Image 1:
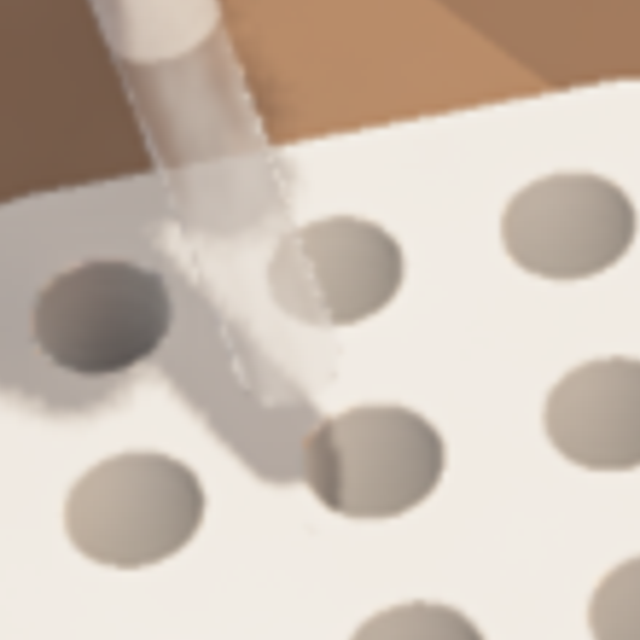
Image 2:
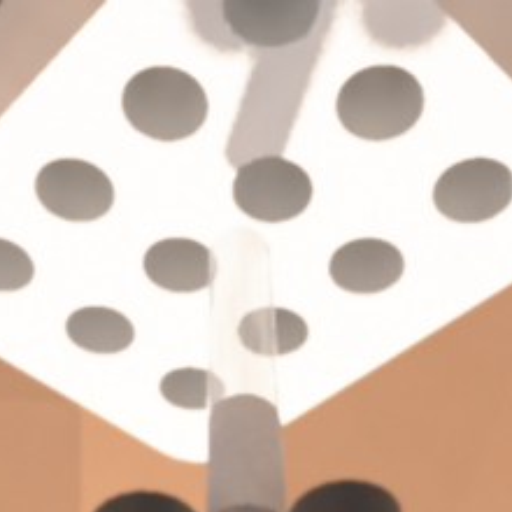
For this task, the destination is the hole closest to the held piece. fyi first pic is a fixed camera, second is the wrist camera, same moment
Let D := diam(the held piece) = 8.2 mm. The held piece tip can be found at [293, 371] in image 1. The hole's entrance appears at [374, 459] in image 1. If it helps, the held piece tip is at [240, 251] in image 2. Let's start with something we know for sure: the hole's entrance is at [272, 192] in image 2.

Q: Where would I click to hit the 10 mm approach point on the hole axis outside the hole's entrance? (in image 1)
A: [355, 385]
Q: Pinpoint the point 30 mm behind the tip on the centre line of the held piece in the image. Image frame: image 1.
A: [180, 72]
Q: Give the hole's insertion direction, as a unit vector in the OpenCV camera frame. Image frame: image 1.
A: [0.03, 0.44, 0.90]
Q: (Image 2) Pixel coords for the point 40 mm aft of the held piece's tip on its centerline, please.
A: [244, 454]
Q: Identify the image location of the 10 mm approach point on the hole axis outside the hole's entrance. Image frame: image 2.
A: [270, 241]
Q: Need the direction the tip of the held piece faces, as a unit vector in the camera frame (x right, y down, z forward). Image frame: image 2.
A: [0.00, -0.73, 0.69]
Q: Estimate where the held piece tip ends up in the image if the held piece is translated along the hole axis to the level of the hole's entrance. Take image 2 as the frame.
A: [244, 178]
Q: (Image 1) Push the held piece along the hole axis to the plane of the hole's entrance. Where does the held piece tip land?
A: [322, 480]
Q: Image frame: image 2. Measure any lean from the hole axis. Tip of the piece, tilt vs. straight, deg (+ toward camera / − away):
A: -10.4°
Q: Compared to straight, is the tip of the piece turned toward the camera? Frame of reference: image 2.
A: No
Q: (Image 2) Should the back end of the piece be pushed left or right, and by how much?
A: Left, 2.8°
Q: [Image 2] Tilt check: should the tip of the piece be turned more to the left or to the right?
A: right
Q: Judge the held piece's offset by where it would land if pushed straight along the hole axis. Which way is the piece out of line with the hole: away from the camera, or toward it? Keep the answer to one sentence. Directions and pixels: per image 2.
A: It is out of line toward the camera.
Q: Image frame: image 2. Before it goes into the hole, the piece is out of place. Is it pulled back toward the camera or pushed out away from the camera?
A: Pulled back
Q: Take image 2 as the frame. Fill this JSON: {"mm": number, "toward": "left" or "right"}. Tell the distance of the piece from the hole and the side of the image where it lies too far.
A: {"mm": 4.0, "toward": "left"}
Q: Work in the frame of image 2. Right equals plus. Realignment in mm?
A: 4.0 mm
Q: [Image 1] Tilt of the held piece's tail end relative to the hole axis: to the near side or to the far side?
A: Far side
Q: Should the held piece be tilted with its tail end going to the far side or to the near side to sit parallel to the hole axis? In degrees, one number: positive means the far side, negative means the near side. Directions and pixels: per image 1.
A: -9.8
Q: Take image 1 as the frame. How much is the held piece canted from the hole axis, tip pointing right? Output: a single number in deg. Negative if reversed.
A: +4.3
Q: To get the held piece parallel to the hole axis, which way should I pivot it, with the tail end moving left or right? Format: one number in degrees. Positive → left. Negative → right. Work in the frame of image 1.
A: -4.3
